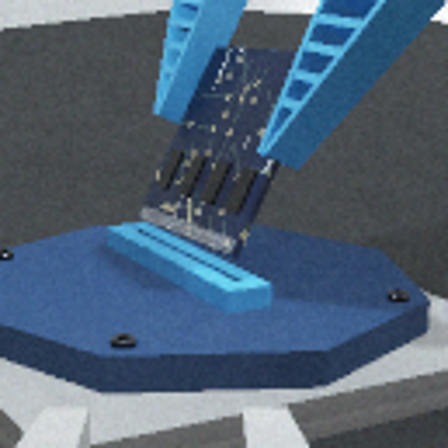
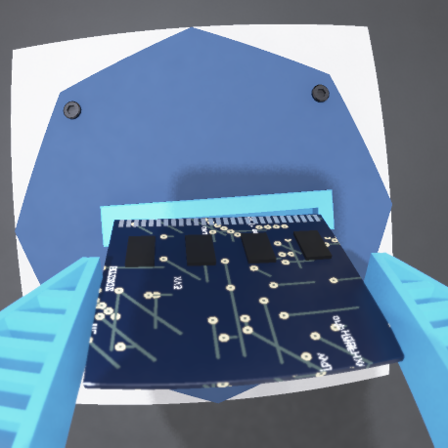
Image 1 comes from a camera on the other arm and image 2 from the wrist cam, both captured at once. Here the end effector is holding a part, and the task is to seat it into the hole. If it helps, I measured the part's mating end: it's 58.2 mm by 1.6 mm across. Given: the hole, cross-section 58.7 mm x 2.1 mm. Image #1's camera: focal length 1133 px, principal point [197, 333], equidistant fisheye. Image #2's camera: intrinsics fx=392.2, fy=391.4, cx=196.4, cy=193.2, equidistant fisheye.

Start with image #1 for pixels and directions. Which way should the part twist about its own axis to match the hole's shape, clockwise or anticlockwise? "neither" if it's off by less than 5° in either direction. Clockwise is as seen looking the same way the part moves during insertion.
neither
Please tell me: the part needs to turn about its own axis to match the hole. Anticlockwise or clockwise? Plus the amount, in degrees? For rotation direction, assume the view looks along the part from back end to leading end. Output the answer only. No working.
Anticlockwise, 4°
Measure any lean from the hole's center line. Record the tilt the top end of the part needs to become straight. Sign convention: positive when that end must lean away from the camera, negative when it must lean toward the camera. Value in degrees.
-16°
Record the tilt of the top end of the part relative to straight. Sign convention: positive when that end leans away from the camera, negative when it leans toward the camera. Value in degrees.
16°
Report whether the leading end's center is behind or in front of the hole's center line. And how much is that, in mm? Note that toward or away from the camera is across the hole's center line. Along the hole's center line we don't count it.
0 mm
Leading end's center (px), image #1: [182, 236]
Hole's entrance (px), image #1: [182, 252]
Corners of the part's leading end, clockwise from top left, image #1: [138, 218], [229, 256], [235, 258], [142, 220]
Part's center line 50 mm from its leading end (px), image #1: [262, 61]
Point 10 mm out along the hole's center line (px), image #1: [182, 214]
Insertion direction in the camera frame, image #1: [-0.01, 0.94, 0.33]
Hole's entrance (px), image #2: [219, 218]
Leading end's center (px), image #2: [220, 219]
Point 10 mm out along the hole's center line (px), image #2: [222, 220]
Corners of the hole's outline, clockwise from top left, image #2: [119, 222], [316, 207], [317, 214], [119, 229]
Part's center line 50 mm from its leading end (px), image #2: [253, 366]
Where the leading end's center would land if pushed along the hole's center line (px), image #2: [219, 218]
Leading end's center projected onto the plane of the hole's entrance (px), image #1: [182, 252]
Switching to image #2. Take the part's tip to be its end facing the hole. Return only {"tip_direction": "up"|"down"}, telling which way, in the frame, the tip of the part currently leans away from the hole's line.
{"tip_direction": "up"}
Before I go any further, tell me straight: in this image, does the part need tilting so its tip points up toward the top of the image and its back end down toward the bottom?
No
